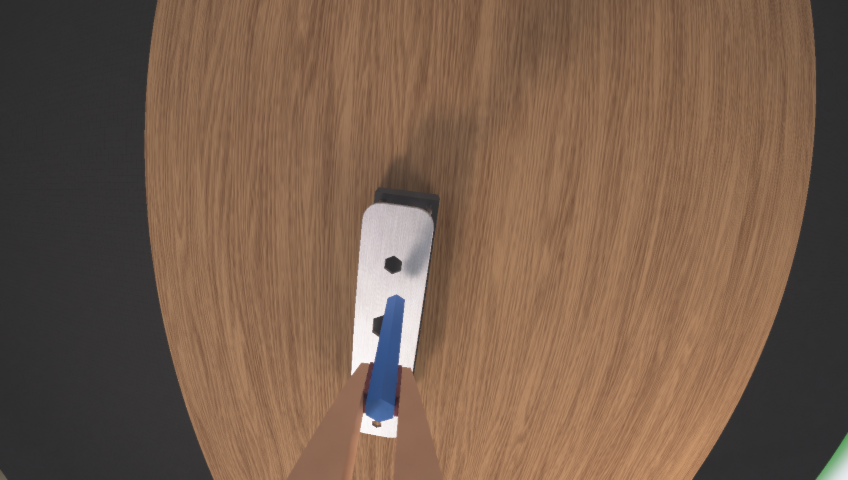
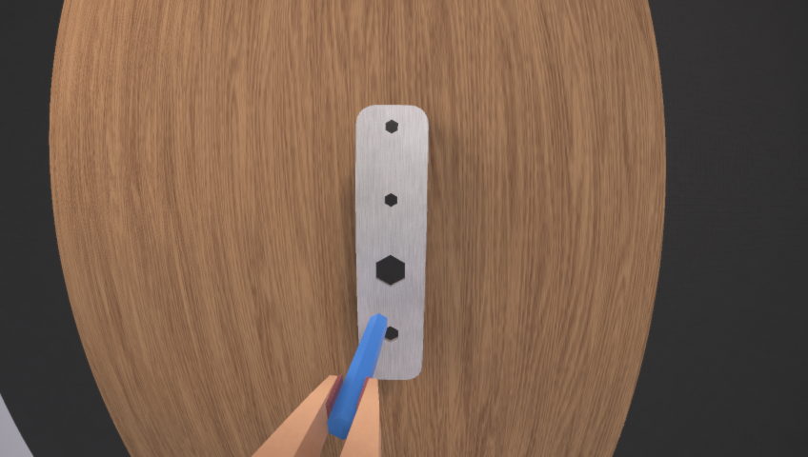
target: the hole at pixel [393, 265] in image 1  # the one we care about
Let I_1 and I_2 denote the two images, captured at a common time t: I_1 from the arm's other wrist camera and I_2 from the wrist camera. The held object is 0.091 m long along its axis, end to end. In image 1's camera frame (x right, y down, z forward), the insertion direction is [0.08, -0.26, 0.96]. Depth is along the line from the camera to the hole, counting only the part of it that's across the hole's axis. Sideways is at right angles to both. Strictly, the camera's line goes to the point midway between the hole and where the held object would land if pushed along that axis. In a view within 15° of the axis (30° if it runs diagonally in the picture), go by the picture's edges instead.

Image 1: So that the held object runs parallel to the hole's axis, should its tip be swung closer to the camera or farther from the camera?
Closer
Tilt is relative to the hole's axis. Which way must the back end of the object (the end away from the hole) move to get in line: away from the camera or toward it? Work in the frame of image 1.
Away from the camera
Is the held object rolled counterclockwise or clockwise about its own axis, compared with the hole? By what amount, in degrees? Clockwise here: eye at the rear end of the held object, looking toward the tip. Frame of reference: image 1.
2° counterclockwise
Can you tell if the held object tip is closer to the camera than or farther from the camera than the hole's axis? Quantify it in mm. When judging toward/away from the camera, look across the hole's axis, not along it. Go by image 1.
14.2 mm farther
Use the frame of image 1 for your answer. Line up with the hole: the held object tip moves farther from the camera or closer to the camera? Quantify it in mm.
14.2 mm closer
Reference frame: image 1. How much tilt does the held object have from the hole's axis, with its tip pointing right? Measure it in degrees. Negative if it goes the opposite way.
-4
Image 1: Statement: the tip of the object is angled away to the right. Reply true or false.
false
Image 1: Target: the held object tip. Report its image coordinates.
x=395, y=303
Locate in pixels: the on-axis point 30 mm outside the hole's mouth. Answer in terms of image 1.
x=383, y=283
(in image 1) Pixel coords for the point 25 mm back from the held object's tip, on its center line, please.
x=392, y=324
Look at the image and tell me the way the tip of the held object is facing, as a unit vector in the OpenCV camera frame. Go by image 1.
[-0.01, -0.25, 0.97]
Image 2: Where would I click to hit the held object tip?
x=378, y=322
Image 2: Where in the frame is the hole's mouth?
x=390, y=334
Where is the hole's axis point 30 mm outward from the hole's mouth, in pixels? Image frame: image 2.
x=388, y=358
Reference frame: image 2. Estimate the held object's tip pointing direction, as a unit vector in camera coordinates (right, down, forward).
[0.08, -0.18, 0.98]
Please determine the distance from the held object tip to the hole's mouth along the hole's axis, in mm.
16.5
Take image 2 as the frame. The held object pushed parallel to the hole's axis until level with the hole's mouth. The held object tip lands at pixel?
x=380, y=310
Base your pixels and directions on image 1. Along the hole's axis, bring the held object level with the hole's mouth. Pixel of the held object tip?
x=399, y=292
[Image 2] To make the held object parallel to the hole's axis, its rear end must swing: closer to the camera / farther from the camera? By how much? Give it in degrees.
1° closer
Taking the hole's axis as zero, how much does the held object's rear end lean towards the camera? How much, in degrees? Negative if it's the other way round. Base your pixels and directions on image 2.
-1
